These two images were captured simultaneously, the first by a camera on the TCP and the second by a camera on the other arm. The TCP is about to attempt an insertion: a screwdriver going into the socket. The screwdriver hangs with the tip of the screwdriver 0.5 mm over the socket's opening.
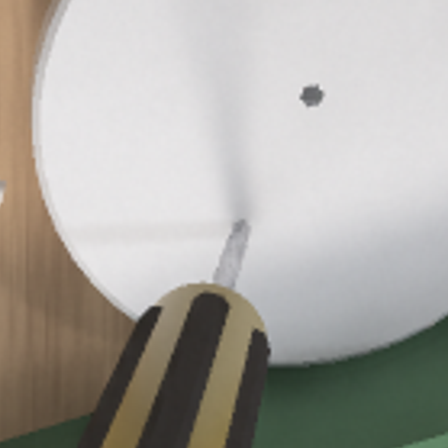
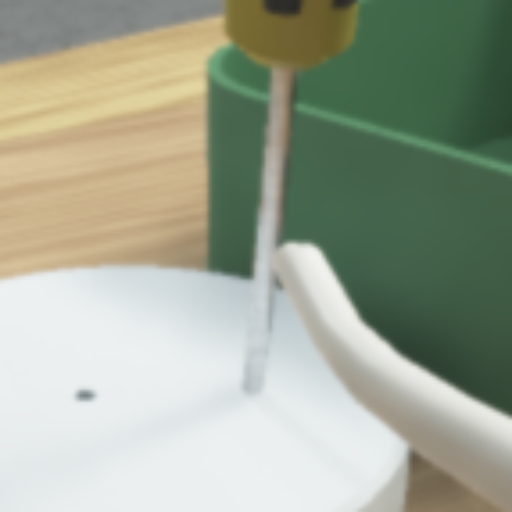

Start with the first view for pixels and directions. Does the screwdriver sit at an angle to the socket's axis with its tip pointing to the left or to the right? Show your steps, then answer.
Tip at (241, 229)
50 mm back along its center line: (213, 314)
If it were straight, that would be at (293, 335)
The difference has a component of 79.9 px to the left
At about 6.97 px/mm, that's 79.9 / 6.97 = 11.5 mm
Its tail end leans asin(11.5 / 50) = 13° that way, so its tip points to the right
So: right
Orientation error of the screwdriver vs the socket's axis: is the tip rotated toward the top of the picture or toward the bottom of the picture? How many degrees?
down, 3 deg
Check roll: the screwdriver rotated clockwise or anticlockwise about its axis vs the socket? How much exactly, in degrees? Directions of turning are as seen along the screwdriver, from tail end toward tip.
Can't tell exactly from this view: probably between 15 deg clockwise and 22 deg anticlockwise. I'd look again from closer, or from another side.
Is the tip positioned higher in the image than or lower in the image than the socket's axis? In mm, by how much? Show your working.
Tip at (241, 229), socket at (312, 95)
Gap along the axis ≈ 0.5 mm
Pushed straight in, it lands at (241, 228)
Its miss has a component of 133.6 px toward the bottom of the picture
Scale that way ≈ 5.64 px/mm
Offset = 133.6 / 5.64 = 23.7 mm
So: lower, 23.7 mm
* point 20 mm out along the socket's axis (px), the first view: (336, 124)
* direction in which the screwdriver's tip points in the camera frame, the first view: [0.26, -0.29, 0.92]
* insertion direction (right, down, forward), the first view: [0.03, -0.35, 0.94]
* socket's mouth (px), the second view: (84, 395)
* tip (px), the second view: (252, 388)
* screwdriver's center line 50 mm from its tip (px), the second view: (281, 114)
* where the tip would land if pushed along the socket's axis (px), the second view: (252, 391)
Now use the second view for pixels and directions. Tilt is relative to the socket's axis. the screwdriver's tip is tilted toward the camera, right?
no
